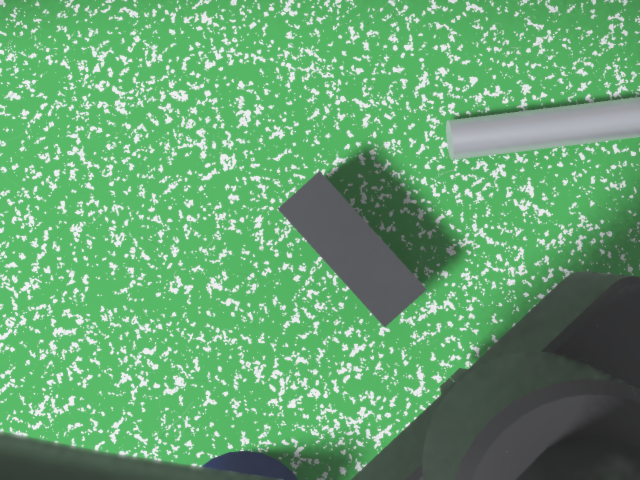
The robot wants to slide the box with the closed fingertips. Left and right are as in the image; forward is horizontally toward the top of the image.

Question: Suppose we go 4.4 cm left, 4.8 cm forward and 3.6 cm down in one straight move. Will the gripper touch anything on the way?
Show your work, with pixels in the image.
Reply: Path of the gripper's tip: [452, 380] to [353, 274]
Height above the table: 2.8 cm to -0.8 cm
After 4.5 cm, a finger hits the box at [416, 297].
Answer: Yes
